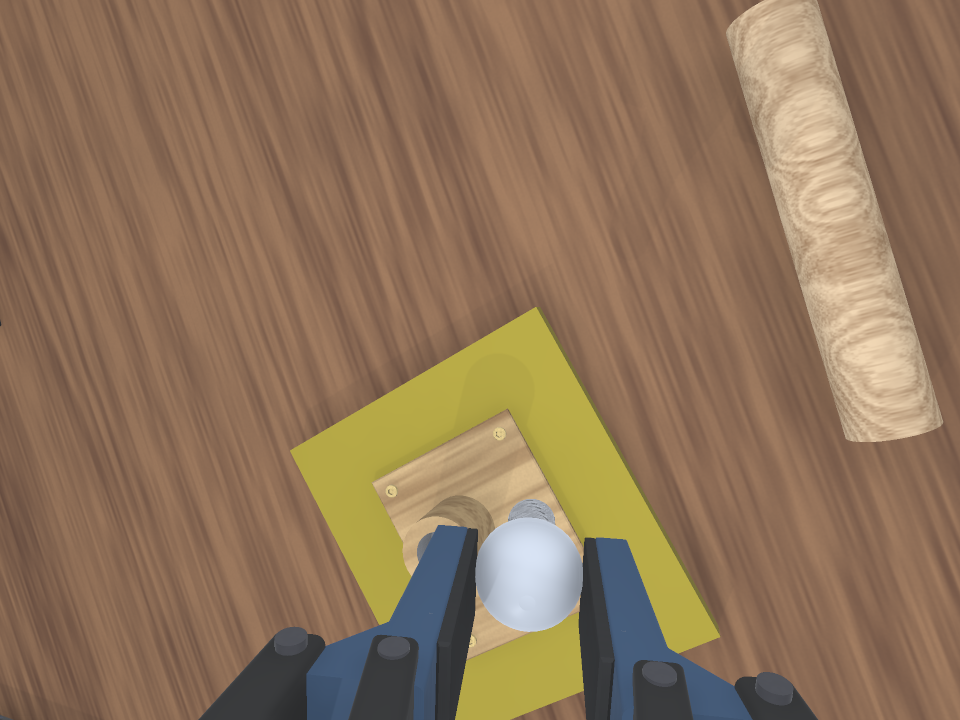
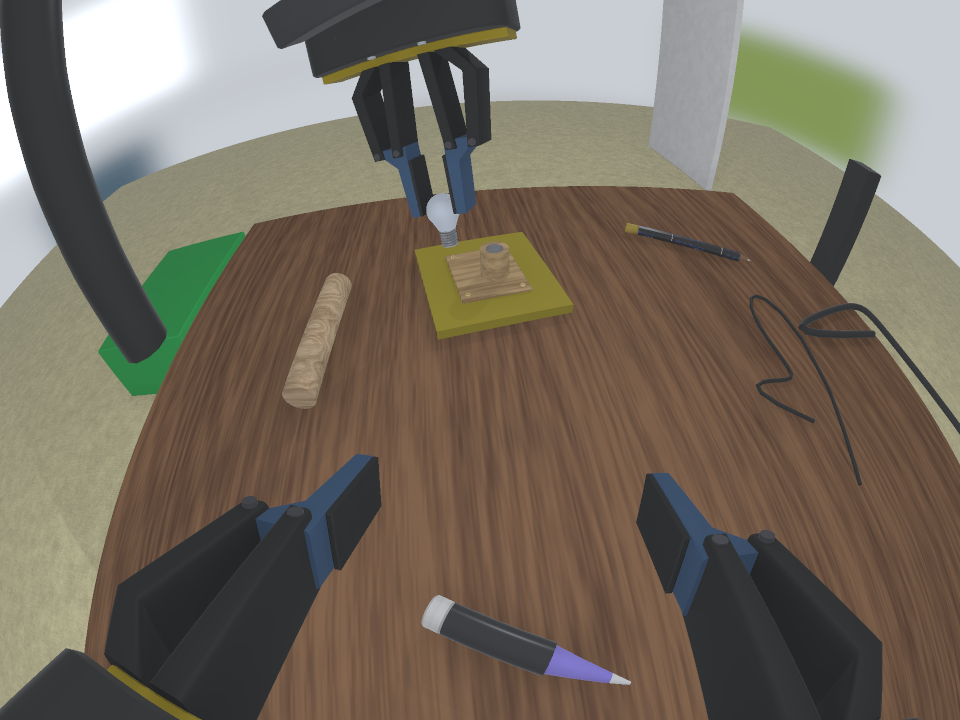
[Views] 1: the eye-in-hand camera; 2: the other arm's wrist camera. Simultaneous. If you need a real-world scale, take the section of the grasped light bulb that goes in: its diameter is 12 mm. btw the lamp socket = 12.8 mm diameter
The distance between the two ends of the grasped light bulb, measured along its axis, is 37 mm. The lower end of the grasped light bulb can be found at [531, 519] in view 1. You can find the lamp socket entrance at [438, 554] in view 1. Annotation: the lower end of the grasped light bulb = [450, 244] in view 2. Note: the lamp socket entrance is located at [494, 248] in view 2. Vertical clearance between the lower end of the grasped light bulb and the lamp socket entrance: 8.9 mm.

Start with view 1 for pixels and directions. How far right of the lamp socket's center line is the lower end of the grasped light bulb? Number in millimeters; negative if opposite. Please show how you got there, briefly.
Leading end at [531, 519], lamp socket at [438, 554]
Gap along the axis ≈ 8.9 mm
Pushed straight in, it lands at [537, 509]
Its miss has a component of 99.8 px right
Scale that way ≈ 3.59 px/mm
Offset = 99.8 / 3.59 = 27.8 mm
Answer: 27.8
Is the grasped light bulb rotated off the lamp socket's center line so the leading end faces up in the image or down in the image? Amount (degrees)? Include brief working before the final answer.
Leading end at [531, 519]
30 mm back along its center line: [528, 583]
If it were straight, that would be at [504, 563]
The difference has a component of 18.1 px down in the image
At about 4.76 px/mm, that's 18.1 / 4.76 = 3.8 mm
Its rear end leans asin(3.8 / 30) = 7° that way, so its leading end points up in the image
Answer: Up, 7°
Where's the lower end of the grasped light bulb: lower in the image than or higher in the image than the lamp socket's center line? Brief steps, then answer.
Leading end at [531, 519], lamp socket at [438, 554]
Gap along the axis ≈ 8.9 mm
Pushed straight in, it lands at [537, 509]
Its miss has a component of 53.8 px up in the image
Scale that way ≈ 3.62 px/mm
Offset = 53.8 / 3.62 = 14.9 mm
Answer: Higher
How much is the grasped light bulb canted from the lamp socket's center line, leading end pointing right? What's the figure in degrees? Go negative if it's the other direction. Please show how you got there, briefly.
Leading end at [531, 519]
30 mm back along its center line: [528, 583]
If it were straight, that would be at [504, 563]
The difference has a component of 23.3 px right
At about 4.8 px/mm, that's 23.3 / 4.8 = 4.9 mm
Its rear end leans asin(4.9 / 30) = 9° that way, so its leading end points left
Answer: -9
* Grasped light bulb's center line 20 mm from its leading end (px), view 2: [444, 217]
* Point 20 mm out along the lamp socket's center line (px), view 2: [494, 224]
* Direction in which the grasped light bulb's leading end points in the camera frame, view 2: [0.16, 0.79, 0.59]
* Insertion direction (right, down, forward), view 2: [0.04, 0.69, 0.73]
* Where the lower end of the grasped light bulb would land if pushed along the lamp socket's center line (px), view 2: [451, 255]
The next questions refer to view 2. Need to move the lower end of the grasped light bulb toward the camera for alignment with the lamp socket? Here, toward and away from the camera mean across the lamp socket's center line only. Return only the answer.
No
